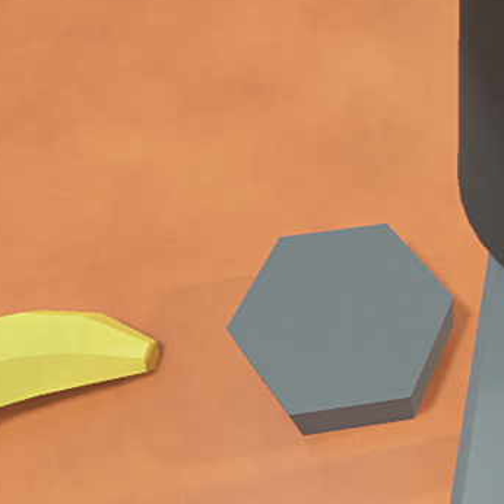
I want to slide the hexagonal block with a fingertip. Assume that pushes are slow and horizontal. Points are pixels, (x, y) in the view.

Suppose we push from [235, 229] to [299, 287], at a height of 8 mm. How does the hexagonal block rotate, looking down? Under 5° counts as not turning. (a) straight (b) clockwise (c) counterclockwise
a
